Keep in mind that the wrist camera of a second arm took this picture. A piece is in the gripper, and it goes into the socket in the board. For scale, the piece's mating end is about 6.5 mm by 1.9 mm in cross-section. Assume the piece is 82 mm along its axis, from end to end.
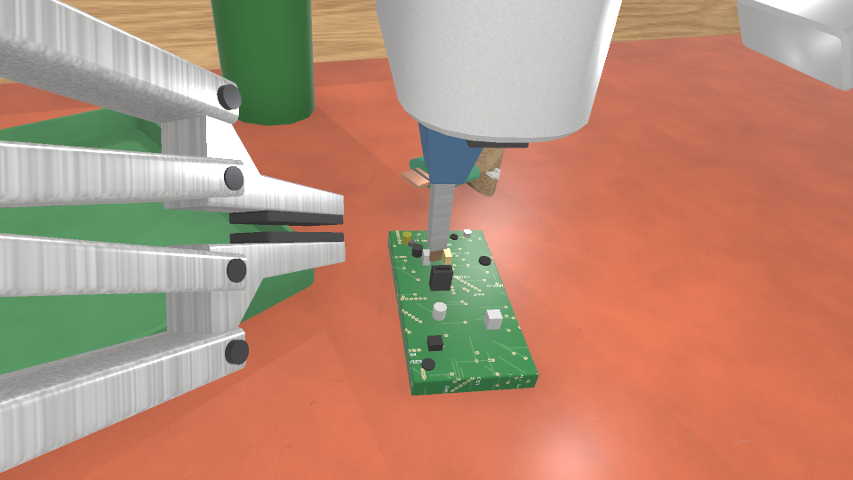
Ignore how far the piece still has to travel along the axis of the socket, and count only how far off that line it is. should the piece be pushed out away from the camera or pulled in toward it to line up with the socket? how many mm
pulled in toward the camera, 4.6 mm
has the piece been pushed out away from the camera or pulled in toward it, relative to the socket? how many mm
pushed out away from the camera, 4.6 mm
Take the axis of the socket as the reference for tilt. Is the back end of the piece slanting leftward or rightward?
It slants leftward.
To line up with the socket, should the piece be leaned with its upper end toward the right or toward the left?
Its upper end should be leaned toward the right.
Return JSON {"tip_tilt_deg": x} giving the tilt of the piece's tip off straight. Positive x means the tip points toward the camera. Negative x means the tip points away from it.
{"tip_tilt_deg": -15}
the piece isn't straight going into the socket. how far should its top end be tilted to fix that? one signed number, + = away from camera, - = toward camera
+15°
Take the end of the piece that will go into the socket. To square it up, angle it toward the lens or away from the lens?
Toward the lens
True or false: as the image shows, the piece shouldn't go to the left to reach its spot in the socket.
True
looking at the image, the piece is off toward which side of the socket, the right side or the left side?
the left side
